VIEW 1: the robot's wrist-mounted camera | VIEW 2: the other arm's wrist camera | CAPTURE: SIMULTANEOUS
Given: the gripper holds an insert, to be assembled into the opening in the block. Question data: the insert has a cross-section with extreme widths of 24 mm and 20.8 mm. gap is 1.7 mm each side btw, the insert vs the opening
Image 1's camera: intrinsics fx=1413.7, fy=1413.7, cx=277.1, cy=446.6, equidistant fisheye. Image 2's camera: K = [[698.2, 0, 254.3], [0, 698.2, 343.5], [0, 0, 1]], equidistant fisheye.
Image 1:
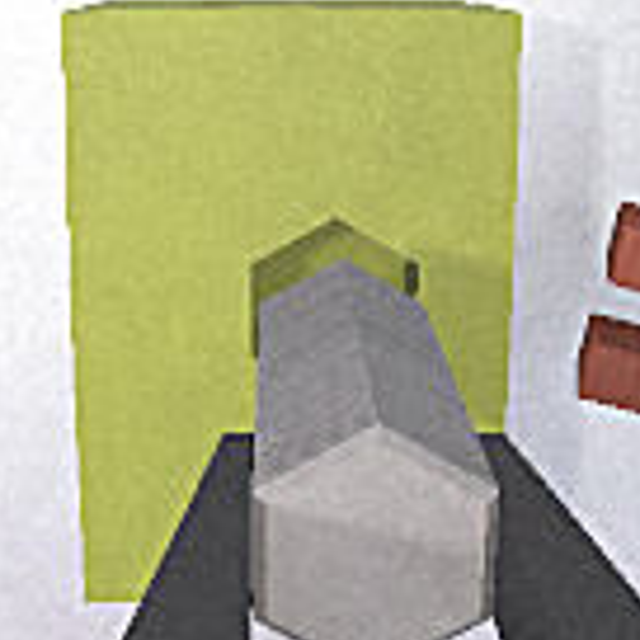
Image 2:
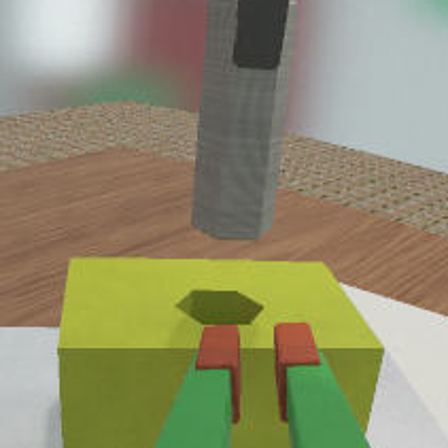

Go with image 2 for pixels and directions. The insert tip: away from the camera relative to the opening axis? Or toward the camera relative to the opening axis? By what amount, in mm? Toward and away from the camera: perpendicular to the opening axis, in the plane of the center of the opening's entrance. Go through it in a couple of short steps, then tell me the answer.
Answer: Image 2: tip at (231, 229), opening at (219, 306)
Image 1: tip at (340, 347), opening at (334, 310)
Let g be the gap along the axis, d the offset away from image 2's camera, and s the offset to the right in image 2
s ≈ 1.4 mm
In image 2 it looks 22.6 mm out along the axis: 0.91 g + 0.42 d = 22.6
In image 1 it looks 0.1 mm across the axis (right is positive): -0.94 d + 0.34 s = 0.1
Solving: g = 24.7 mm, d = 0.4 mm
Final answer: away, 0.4 mm

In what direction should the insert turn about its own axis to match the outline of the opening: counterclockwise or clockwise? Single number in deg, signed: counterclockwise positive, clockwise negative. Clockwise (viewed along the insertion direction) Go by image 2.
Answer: 0

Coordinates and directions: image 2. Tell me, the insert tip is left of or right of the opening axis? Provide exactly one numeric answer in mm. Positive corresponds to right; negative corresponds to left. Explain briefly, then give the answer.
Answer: Tip at (231, 229), opening at (219, 306)
Gap along the axis ≈ 24.7 mm
Pushed straight in, it lands at (224, 306)
Its miss has a component of 4.6 px right
Scale that way ≈ 3.3 px/mm
Offset = 4.6 / 3.3 = 1.4 mm
Final answer: 1.4

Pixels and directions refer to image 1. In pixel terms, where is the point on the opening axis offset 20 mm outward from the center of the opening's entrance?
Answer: (340, 348)

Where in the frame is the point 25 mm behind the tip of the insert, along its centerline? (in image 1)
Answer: (350, 407)

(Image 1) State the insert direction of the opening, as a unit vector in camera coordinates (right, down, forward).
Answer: [0.00, -0.34, 0.94]

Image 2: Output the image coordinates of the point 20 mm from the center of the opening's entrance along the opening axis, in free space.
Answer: (225, 244)

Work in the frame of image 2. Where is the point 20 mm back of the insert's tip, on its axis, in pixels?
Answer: (238, 162)

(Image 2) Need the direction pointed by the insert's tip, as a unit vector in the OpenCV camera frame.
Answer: [-0.10, 0.88, 0.47]

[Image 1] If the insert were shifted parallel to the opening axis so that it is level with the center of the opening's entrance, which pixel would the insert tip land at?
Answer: (333, 301)
